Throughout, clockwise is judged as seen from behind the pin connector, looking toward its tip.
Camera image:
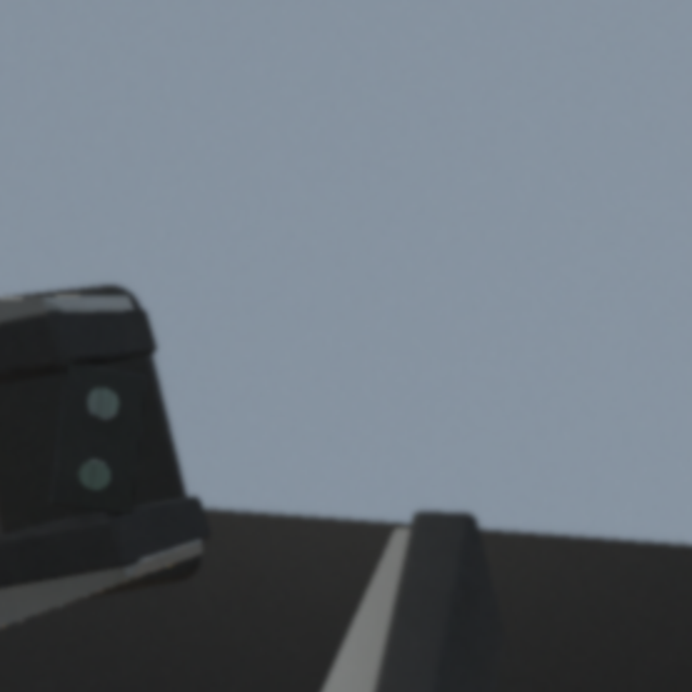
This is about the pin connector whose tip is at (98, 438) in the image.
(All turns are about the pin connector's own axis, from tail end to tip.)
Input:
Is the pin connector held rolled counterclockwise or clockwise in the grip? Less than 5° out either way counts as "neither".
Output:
Counterclockwise
